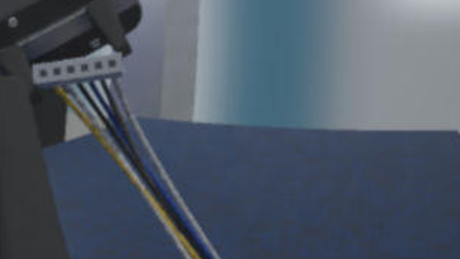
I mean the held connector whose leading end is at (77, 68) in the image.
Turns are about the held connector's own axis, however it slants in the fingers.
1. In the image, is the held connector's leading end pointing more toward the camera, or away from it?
Toward
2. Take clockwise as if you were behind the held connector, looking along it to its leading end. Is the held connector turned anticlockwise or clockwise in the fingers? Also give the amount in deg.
21 degrees anticlockwise
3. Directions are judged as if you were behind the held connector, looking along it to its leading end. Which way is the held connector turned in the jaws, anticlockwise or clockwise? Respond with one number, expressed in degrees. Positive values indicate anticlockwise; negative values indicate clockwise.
21
